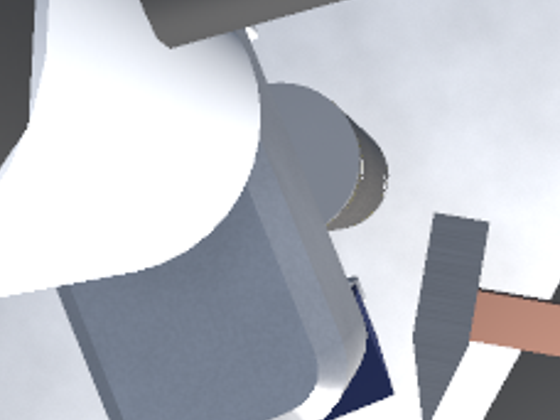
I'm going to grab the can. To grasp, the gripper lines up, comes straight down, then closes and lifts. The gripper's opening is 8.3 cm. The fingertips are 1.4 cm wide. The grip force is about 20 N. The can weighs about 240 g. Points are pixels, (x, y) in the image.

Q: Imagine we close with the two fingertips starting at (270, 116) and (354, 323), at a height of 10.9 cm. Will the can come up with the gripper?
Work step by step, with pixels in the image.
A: Way in: a finger hits the can at (275, 95).
Answer: No
